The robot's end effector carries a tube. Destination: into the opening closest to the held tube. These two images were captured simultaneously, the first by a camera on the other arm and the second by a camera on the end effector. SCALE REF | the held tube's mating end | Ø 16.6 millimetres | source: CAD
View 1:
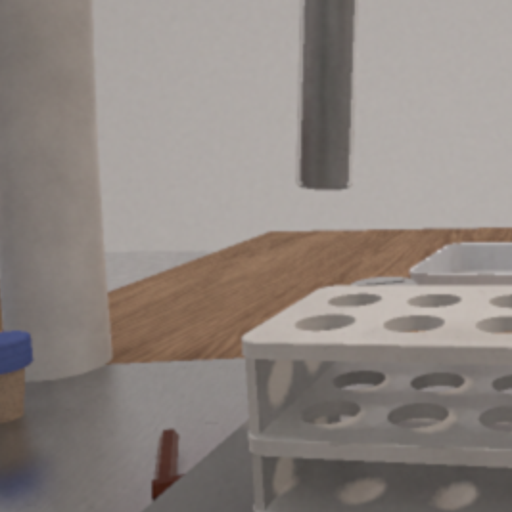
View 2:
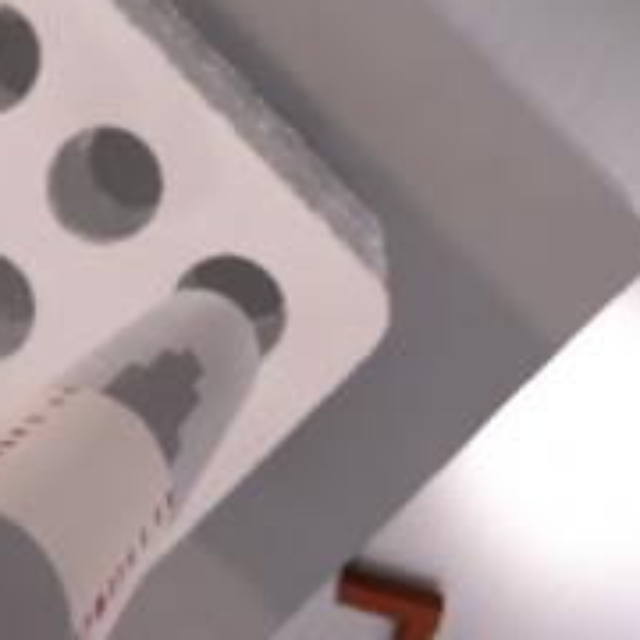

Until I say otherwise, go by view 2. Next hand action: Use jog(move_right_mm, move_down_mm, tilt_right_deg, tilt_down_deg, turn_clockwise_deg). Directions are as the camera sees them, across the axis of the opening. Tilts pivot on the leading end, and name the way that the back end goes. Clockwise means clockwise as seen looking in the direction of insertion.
jog(-0.4, 5.6, 3, 5, 0)

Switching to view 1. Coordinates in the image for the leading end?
(324, 186)

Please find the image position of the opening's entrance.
(325, 322)

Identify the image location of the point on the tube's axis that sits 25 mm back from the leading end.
(326, 102)

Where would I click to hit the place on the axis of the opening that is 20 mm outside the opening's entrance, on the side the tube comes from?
(321, 258)

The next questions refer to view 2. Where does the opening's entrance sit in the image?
(227, 314)

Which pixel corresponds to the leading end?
(195, 356)

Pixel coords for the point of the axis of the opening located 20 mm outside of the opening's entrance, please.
(212, 350)

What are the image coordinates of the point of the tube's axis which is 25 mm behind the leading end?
(153, 401)

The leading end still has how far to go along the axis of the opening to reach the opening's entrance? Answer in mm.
42.6 mm

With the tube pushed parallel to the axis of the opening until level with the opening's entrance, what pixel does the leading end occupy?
(229, 279)

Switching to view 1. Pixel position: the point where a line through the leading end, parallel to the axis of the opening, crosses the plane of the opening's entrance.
(332, 326)

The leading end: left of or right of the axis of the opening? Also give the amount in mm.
Right, 1.9 mm

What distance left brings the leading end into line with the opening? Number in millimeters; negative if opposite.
1.9

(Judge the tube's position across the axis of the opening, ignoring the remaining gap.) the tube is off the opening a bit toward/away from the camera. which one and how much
toward, 5.3 mm

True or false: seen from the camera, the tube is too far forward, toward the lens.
True
